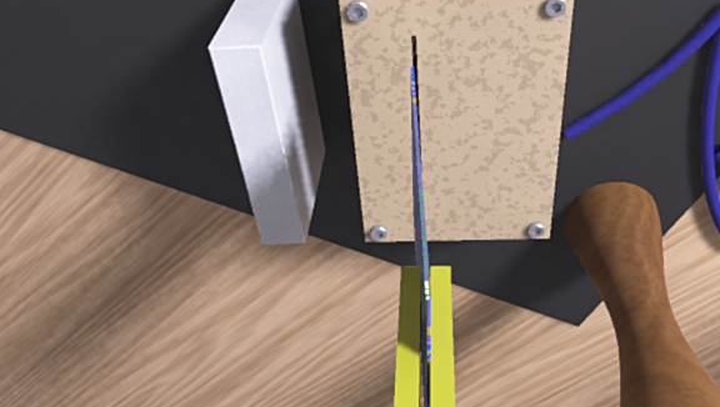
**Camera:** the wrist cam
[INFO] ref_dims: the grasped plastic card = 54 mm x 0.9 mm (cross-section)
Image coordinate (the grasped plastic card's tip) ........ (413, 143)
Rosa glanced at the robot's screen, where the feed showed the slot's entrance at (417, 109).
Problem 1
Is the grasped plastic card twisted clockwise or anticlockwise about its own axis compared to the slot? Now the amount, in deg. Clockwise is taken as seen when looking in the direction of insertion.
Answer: clockwise, 1 degree
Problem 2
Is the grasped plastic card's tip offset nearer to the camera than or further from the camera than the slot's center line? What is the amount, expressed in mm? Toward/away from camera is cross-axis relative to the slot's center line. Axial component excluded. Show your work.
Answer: Leading end at (413, 143), slot at (417, 109)
Gap along the axis ≈ 20.7 mm
Pushed straight in, it lands at (414, 106)
Its miss has a component of 2.5 px nearer to the camera
Scale that way ≈ 2.52 px/mm
Offset = 2.5 / 2.52 = 1.0 mm
Answer: nearer, 1.0 mm
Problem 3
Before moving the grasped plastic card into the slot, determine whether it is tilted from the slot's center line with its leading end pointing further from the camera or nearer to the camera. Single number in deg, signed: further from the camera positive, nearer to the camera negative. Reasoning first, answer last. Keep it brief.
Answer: If it were straight, the grasped plastic card would be seen about 36° from end-on
It's seen about 36° from end-on
Its back end leans 36 - 36 = 0°
Answer: 0
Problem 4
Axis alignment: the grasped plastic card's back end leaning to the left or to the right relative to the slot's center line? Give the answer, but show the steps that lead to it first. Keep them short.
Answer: Leading end at (413, 143)
50 mm back along its center line: (420, 261)
If it were straight, that would be at (409, 262)
The difference has a component of 11.6 px to the right
At about 4.06 px/mm, that's 11.6 / 4.06 = 2.9 mm
Its back end leans asin(2.9 / 50) = 3° that way, so its leading end points to the left
Answer: right
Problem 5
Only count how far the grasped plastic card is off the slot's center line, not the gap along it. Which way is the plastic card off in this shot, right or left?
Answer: It's off to the left.
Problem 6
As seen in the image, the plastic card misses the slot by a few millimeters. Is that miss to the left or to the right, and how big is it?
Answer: To the left, 0.9 mm
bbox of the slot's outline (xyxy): [411, 37, 422, 171]
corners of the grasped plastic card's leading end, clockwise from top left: (410, 70), (413, 70), (415, 206), (412, 206)
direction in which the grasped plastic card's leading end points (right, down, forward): [-0.06, -0.56, 0.83]
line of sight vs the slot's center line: 33 degrees
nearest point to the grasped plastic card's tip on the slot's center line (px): (416, 145)
